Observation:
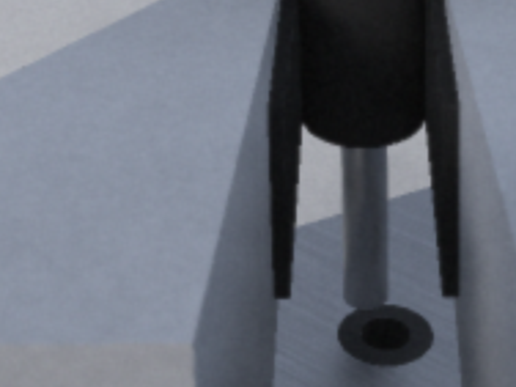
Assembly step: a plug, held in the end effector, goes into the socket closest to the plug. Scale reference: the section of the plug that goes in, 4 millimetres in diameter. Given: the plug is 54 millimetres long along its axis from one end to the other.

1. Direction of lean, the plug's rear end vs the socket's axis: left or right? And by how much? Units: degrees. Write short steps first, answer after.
Bottom at (366, 301)
20 mm back along its center line: (363, 94)
If it were straight, that would be at (370, 90)
The difference has a component of 6.8 px left
At about 11.84 px/mm, that's 6.8 / 11.84 = 0.6 mm
Its rear end leans asin(0.6 / 20) = 2° that way, so its bottom points right
Answer: Left, 2°
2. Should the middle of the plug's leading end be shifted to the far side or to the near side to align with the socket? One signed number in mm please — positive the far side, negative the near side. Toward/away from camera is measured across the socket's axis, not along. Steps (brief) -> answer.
Bottom at (366, 301), socket at (385, 334)
Gap along the axis ≈ 2.4 mm
Pushed straight in, it lands at (365, 325)
Its miss has a component of 8.5 px to the far side
Scale that way ≈ 7.28 px/mm
Offset = 8.5 / 7.28 = 1.2 mm
Answer: -1.2
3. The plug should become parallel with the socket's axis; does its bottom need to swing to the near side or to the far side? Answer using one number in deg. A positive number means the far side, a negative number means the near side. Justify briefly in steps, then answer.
If it were straight, the plug would be seen about 55° from end-on
It's seen about 54° from end-on
Its rear end leans 55 - 54 = 1° to the near side, so its bottom points to the far side
Answer: -1
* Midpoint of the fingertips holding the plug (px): (362, 38)
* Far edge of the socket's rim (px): (385, 318)
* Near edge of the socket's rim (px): (385, 350)
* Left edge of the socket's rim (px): (360, 333)
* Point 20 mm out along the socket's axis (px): (390, 123)
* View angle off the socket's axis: 54°
